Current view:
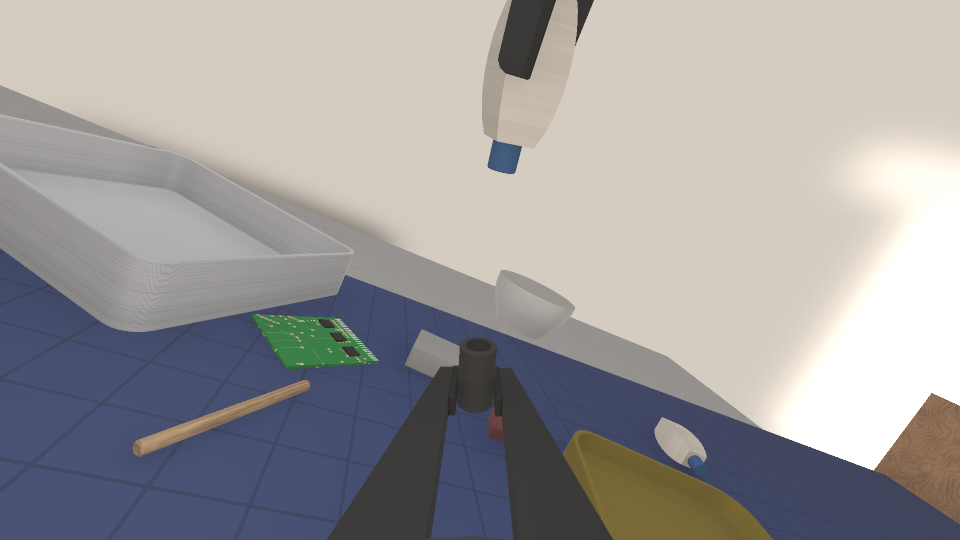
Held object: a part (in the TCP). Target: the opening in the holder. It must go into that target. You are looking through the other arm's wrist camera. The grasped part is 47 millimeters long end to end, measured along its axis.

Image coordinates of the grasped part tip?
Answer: (501, 170)
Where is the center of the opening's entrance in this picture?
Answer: (478, 345)
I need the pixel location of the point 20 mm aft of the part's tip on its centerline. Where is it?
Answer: (517, 99)
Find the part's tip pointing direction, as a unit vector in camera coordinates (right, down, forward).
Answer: [-0.22, 0.89, 0.40]
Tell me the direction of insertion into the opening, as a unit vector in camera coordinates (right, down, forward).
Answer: [-0.06, 0.95, 0.30]
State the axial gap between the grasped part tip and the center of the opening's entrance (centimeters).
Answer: 6.00 cm
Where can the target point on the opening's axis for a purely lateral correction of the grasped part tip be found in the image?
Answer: (490, 169)
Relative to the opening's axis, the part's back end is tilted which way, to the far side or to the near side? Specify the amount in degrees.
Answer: Near side, 6°
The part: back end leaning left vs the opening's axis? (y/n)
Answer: No
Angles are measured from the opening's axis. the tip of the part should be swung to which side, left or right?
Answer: right
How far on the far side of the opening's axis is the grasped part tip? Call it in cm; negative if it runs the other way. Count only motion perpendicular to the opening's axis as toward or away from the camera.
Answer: -0.14
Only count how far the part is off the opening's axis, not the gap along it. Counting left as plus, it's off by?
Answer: -3.3 mm
